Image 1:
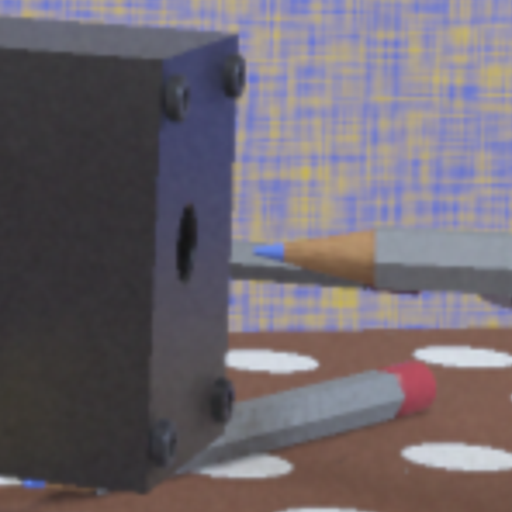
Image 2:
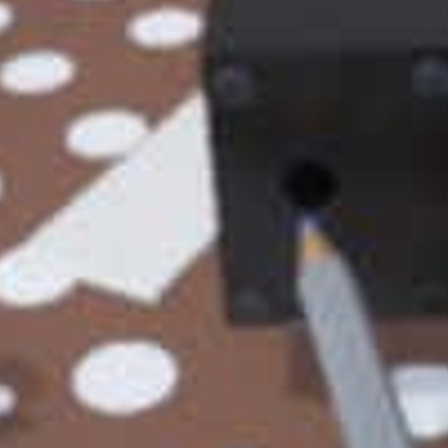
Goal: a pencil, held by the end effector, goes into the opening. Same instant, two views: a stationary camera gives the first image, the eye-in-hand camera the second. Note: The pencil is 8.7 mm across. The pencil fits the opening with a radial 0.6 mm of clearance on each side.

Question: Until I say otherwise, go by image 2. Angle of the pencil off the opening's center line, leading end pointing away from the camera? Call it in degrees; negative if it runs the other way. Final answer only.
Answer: 1
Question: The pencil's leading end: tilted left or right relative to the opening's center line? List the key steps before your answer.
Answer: Leading end at (306, 220)
50 mm back along its center line: (375, 424)
If it were straight, that would be at (303, 435)
The difference has a component of 72.1 px right
At about 7.53 px/mm, that's 72.1 / 7.53 = 9.6 mm
Its back end leans asin(9.6 / 50) = 11° that way, so its leading end points left
Final answer: Left
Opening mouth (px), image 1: (186, 244)
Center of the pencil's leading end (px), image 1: (254, 251)
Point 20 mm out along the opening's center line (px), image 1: (332, 257)
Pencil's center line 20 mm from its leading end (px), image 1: (404, 258)
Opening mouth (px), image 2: (311, 187)
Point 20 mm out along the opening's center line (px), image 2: (310, 259)
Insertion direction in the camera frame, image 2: [-0.07, -0.44, 0.90]
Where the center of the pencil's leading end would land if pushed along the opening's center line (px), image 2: (306, 188)
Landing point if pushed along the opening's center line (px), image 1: (185, 245)
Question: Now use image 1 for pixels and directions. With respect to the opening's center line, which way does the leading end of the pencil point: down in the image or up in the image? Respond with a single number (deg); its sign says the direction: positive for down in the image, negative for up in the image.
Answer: 2
